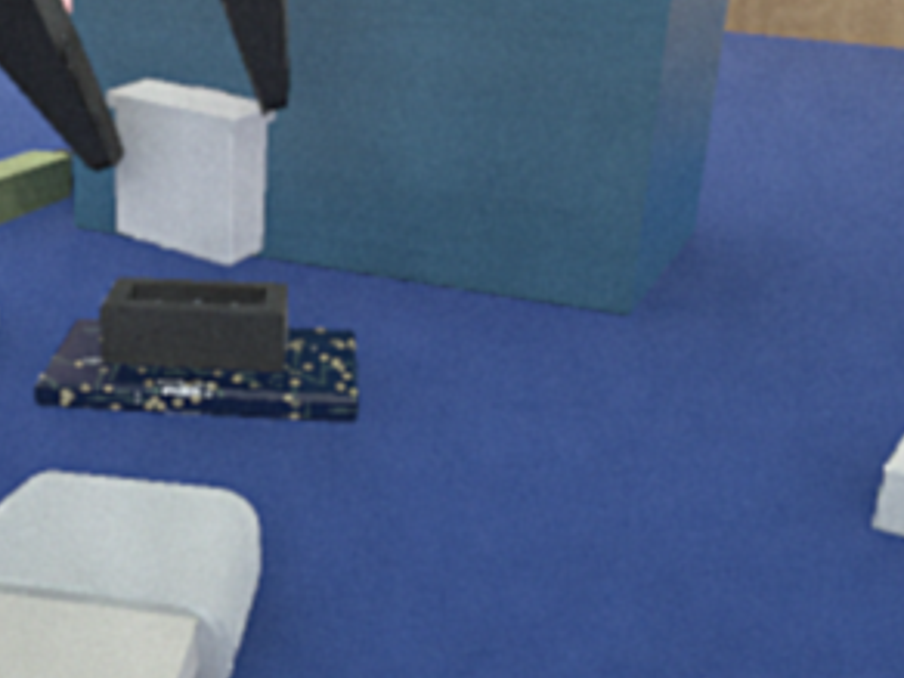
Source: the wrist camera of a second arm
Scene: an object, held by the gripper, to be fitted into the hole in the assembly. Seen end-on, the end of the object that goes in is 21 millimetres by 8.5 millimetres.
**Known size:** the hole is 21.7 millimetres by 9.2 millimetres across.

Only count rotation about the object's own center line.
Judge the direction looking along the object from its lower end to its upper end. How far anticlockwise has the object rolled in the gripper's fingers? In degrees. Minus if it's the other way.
31.4

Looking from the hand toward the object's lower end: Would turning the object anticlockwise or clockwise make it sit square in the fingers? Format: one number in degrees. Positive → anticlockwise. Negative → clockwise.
31.4
